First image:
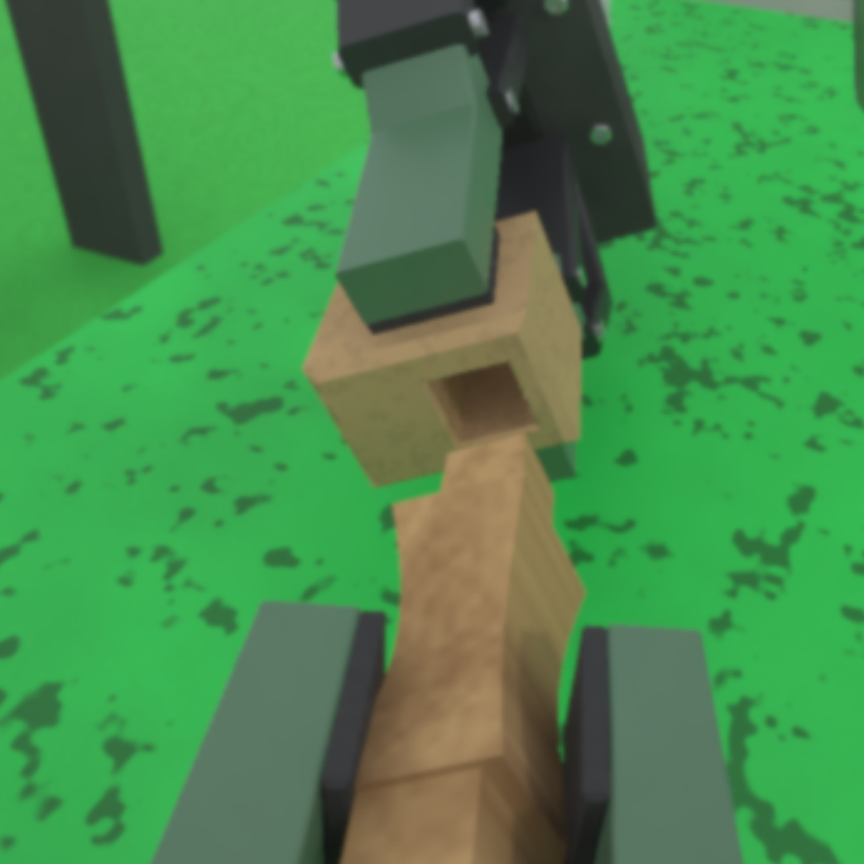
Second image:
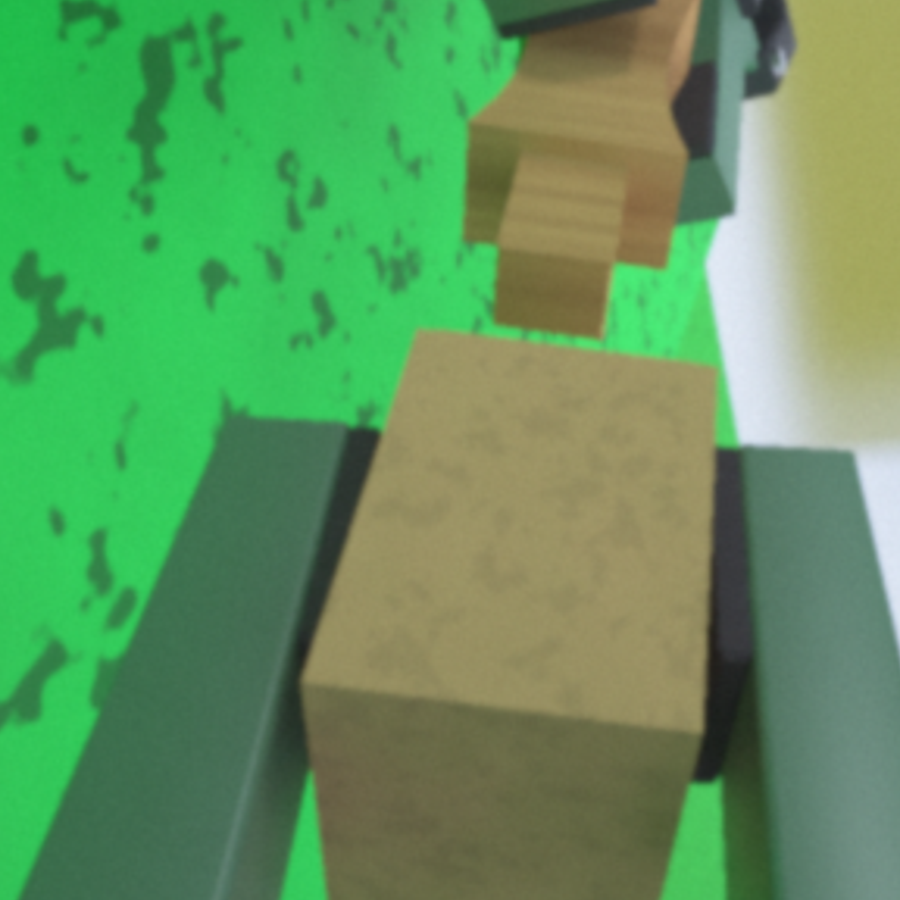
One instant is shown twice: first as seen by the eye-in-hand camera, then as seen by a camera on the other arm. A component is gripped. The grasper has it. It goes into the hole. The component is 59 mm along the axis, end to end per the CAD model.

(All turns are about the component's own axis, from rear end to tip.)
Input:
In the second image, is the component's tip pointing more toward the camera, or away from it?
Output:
toward
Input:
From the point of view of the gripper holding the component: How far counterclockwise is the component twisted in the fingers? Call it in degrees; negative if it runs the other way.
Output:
25
